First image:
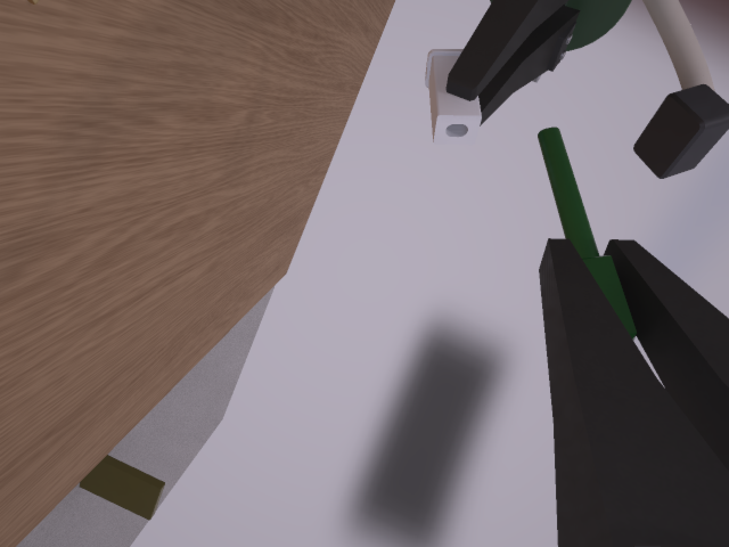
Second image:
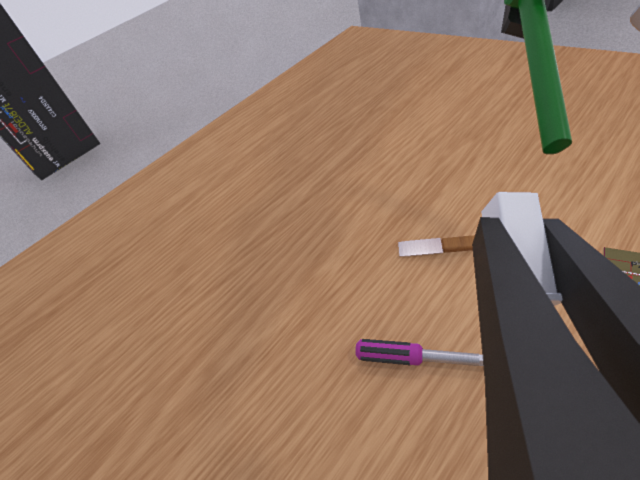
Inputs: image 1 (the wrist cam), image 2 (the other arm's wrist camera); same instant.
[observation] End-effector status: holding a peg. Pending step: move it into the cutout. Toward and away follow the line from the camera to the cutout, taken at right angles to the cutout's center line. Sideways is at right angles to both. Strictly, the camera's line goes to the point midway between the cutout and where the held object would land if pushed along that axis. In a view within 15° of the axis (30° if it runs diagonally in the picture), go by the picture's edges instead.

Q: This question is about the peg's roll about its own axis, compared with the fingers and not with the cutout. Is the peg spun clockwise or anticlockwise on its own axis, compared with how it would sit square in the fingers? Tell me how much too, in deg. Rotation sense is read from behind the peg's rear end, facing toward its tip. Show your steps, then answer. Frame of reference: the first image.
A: Across its tip, its midline runs from (537, 136) to (559, 131)
Square in the fingers, that would run from (538, 133) to (559, 134)
So it's rolled about 17° anticlockwise
=> 17° anticlockwise
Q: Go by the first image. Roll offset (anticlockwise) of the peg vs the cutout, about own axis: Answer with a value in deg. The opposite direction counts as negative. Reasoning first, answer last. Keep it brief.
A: Across its tip, its midline runs from (537, 136) to (559, 131)
Matched to the cutout, that would run from (538, 133) to (559, 134)
So it's rolled about 17° anticlockwise
=> 17
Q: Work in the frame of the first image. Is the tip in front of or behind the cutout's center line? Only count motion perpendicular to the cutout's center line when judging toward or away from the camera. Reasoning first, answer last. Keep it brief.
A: The first image: tip at (548, 133), cutout at (456, 130)
The second image: tip at (557, 146), cutout at (508, 203)
Let g be the gap along the axis, d the offset away from the first image's camera, and s the offset to the right in the first image
s ≈ 29.8 mm
In the first image it looks 6.6 mm out along the axis: 0.67 g + 0.73 d - 0.09 s = 6.6
In the second image it looks 12.6 mm out along the axis: 0.91 g + 0.31 d + 0.28 s = 12.6
Solving: g = 0.5 mm, d = 12.3 mm
=> Behind
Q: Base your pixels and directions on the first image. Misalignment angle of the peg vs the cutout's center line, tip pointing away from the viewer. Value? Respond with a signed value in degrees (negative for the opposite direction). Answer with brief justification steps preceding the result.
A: If it were straight, the peg would be seen about 45° from end-on
It's seen about 43° from end-on
Its rear end leans 45 - 43 = 2° toward the viewer, so its tip points away from the viewer
=> 2
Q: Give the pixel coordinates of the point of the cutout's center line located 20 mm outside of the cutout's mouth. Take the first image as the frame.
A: (461, 172)
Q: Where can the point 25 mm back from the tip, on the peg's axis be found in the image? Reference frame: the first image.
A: (563, 185)
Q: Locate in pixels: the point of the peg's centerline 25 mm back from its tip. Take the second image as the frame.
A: (543, 73)
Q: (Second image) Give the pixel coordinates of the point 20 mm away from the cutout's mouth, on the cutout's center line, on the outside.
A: (499, 153)
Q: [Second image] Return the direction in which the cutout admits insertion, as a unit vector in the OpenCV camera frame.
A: [-0.02, 0.93, -0.38]
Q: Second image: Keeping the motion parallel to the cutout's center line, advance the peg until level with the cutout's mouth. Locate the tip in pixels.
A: (557, 147)
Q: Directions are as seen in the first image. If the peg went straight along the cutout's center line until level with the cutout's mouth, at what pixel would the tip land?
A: (548, 133)
